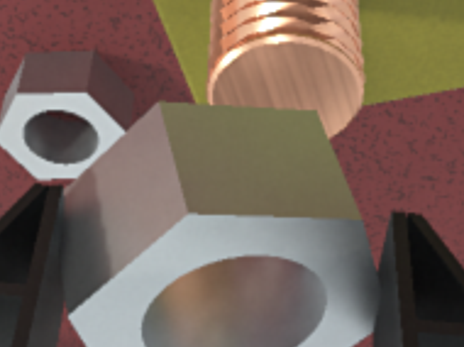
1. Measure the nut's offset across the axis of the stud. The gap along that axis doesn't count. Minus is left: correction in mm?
9.6 mm
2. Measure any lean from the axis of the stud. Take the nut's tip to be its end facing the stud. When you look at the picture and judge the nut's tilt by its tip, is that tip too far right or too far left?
The tip is too far left.
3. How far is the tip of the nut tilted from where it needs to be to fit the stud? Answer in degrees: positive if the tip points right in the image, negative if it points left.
-14°
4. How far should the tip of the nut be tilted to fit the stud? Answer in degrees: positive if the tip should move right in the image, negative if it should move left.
+14°
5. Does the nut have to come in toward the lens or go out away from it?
in
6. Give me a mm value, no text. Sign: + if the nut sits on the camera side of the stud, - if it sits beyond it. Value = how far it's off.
-5.0
